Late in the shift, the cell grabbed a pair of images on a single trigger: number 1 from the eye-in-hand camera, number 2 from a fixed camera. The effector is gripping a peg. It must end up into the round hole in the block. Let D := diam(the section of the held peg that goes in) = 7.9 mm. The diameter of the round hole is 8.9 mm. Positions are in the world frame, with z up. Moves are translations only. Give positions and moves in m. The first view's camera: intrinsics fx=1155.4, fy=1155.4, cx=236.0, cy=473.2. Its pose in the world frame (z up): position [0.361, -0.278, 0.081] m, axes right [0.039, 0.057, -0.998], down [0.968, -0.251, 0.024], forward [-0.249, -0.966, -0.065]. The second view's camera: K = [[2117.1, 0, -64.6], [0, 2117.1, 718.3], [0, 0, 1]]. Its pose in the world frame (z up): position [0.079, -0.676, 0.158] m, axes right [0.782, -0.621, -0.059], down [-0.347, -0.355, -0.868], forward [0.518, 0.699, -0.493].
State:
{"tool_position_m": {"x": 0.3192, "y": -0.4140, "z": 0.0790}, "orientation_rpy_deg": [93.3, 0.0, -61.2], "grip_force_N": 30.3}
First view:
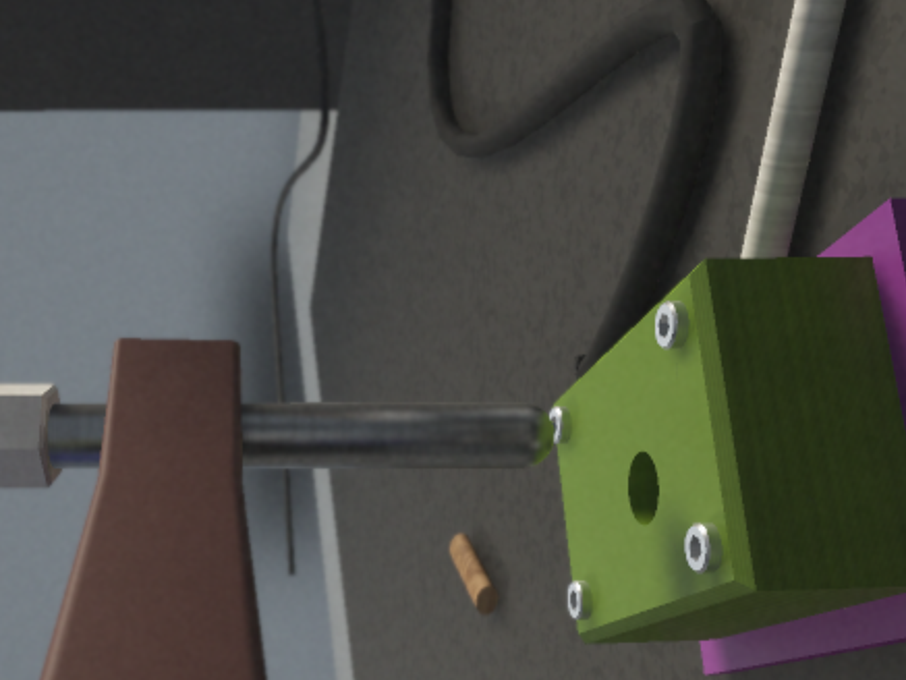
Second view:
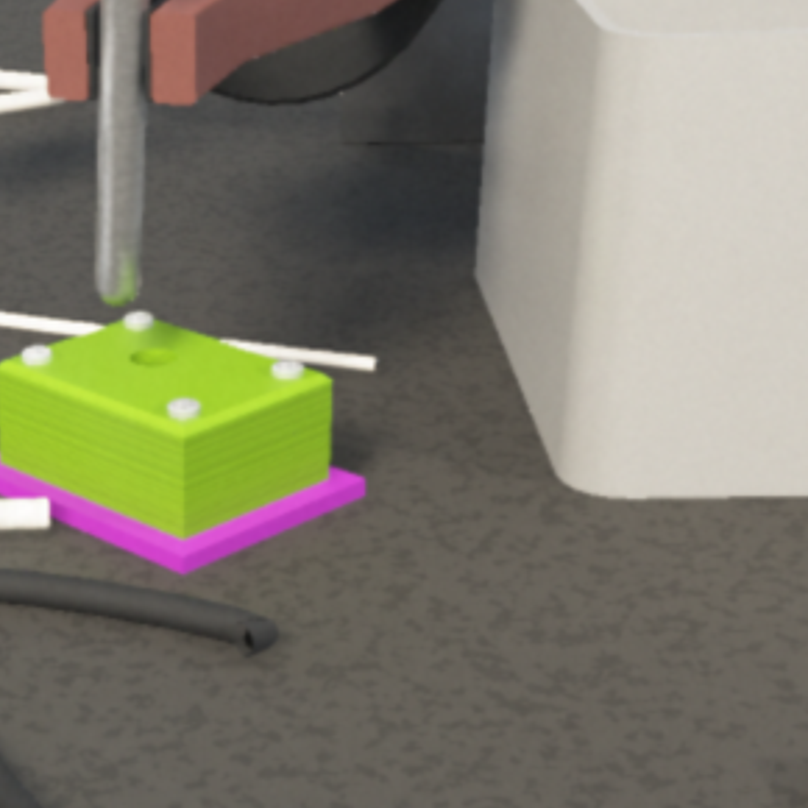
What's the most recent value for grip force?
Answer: 30.3 N
